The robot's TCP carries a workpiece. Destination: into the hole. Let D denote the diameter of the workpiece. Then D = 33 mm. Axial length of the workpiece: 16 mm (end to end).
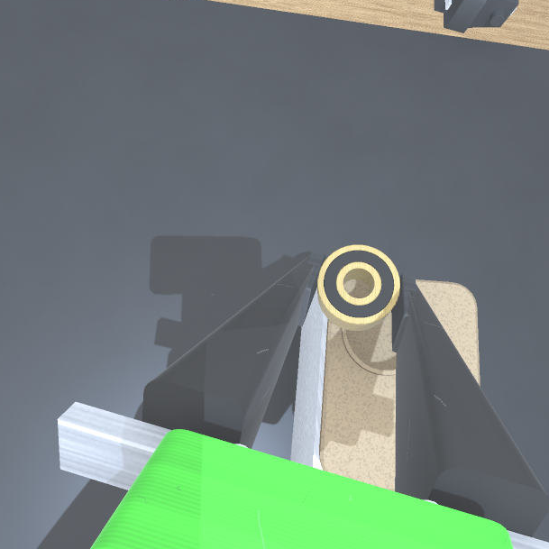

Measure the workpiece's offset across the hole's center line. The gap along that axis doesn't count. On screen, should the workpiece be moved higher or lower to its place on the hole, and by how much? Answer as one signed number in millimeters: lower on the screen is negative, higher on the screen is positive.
-15.5 mm
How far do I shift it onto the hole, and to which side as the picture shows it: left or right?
13.1 mm to the right
